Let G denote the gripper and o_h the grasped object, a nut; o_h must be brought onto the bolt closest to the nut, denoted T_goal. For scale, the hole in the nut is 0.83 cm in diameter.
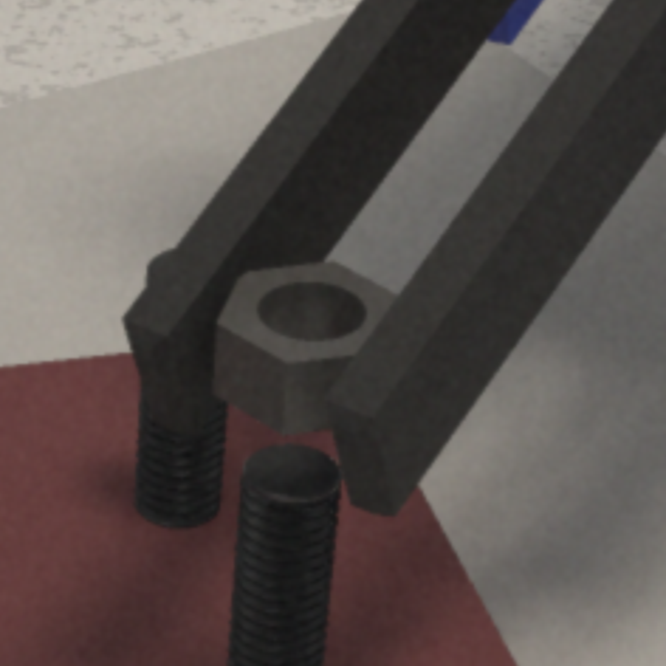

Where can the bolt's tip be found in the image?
[292, 469]

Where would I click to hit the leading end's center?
[306, 385]

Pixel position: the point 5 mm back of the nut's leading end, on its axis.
[310, 331]

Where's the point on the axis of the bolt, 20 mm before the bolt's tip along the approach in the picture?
[311, 247]

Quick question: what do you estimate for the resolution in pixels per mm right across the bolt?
13.0

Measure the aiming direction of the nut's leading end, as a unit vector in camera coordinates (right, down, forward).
[0.05, 0.76, 0.64]

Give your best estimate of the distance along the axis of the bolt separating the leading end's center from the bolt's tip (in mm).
6.7 mm

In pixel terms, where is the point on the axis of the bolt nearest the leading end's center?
[298, 397]

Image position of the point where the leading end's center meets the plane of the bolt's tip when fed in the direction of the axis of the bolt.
[299, 457]

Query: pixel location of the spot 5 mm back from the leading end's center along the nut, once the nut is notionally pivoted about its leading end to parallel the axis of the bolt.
[311, 330]

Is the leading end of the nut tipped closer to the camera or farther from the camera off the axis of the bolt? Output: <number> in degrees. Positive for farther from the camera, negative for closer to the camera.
1

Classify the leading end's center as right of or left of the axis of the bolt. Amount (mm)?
Right, 0.5 mm

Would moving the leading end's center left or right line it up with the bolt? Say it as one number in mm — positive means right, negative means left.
-0.5

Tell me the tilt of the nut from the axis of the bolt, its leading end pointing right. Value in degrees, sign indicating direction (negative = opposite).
1

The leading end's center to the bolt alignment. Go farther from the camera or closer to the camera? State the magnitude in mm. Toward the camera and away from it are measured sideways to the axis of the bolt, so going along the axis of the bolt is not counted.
Closer, 1.8 mm

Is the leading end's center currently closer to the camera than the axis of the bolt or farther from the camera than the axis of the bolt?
Farther
